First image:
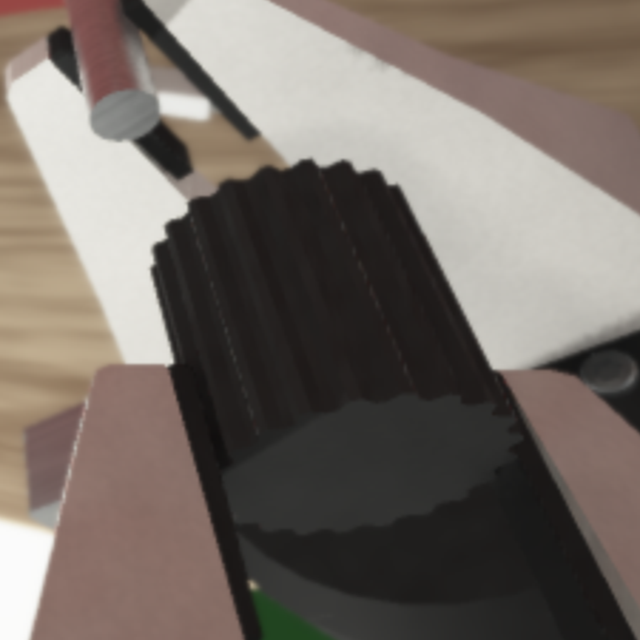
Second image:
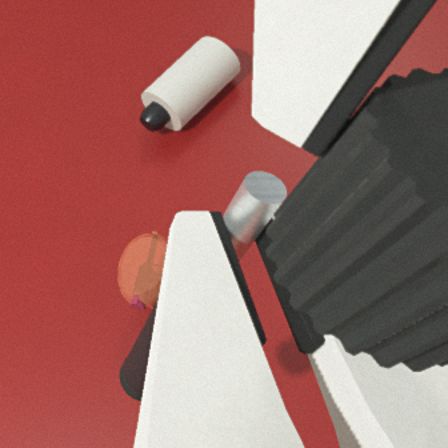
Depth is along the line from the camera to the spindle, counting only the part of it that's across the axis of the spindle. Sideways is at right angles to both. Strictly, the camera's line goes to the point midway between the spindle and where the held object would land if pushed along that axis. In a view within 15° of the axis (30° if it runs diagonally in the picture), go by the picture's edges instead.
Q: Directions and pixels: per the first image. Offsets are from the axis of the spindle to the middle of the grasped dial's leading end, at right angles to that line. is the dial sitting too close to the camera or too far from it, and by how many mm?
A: too far from the camera, 14.3 mm
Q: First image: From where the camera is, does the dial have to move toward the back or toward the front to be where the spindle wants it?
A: front
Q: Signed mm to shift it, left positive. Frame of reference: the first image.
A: 8.9 mm
